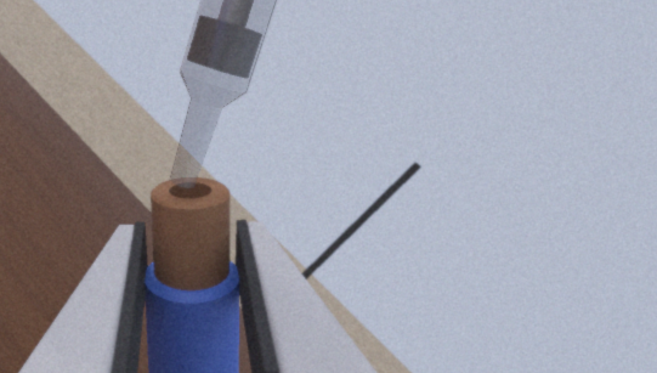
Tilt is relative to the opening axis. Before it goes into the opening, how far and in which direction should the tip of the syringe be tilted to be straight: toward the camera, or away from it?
3° away from the camera
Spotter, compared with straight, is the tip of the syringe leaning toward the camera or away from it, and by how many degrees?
Toward the camera, 3°
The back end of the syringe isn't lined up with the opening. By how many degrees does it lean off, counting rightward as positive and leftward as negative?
+18°
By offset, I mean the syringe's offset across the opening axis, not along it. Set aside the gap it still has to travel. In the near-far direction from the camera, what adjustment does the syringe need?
Move it farther from the camera.
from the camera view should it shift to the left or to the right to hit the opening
to the right
